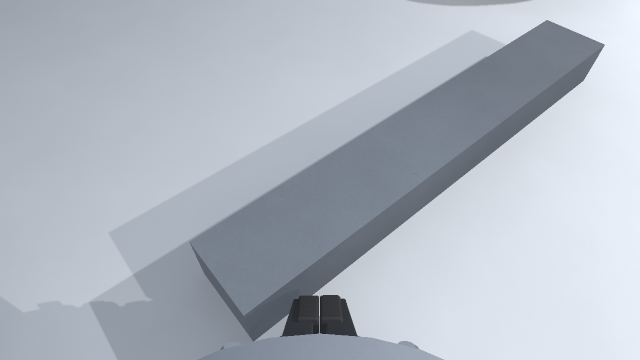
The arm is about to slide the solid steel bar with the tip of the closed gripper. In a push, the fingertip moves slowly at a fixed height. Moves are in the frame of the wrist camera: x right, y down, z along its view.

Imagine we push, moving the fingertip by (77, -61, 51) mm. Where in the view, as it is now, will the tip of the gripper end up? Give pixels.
(486, 150)

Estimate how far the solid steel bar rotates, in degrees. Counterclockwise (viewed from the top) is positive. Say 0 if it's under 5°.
0

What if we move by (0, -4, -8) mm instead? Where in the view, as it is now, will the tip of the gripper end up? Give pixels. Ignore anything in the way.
(319, 319)

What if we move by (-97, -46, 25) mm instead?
(75, 183)

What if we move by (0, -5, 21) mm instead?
(319, 289)
